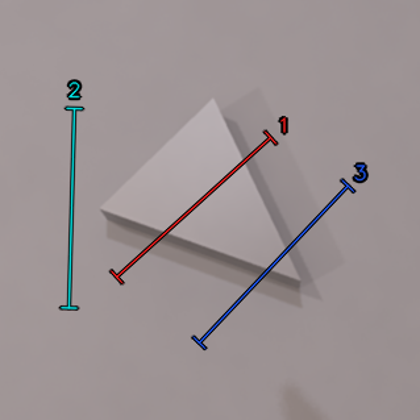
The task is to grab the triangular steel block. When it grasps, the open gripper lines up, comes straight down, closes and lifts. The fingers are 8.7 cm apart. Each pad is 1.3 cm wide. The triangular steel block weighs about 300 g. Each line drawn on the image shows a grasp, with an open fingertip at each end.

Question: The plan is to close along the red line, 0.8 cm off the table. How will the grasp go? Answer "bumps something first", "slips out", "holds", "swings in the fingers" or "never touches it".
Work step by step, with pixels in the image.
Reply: Open fingertips: [116, 277] and [270, 137]
Way in: clear.
The fingers overlap it by 0.6 cm from their tips.
Width at the pads: 5.0 cm
Once gripped, the pads press on it about 25° from head-on.
Weight: about 300 g
Center of mass: [205, 200], 0.1 cm horizontally from the middle of where it's gripped
The pads can hold that.
Answer: holds
